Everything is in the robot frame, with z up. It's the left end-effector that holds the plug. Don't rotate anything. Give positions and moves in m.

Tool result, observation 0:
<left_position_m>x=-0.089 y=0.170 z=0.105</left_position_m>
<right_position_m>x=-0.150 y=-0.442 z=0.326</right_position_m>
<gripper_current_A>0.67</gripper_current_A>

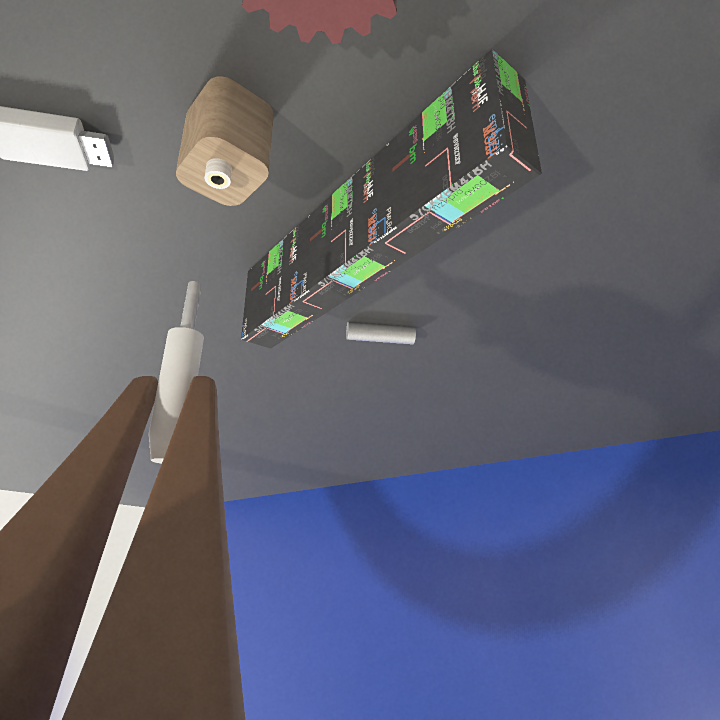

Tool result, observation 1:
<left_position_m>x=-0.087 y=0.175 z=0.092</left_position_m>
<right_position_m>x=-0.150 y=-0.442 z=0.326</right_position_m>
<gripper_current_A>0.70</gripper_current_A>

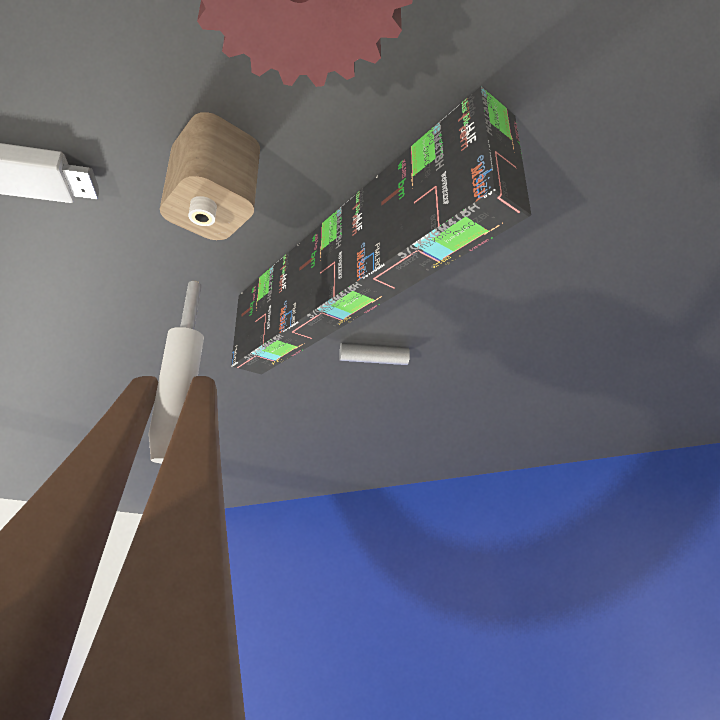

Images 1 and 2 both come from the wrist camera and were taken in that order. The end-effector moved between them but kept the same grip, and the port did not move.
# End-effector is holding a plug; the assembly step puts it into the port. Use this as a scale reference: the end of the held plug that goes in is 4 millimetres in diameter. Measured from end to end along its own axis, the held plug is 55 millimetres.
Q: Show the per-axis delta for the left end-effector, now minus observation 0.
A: x=0.002 y=0.005 z=-0.013
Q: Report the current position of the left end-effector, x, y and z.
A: x=-0.087 y=0.175 z=0.092
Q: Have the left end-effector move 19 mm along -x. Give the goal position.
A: x=-0.106 y=0.175 z=0.092
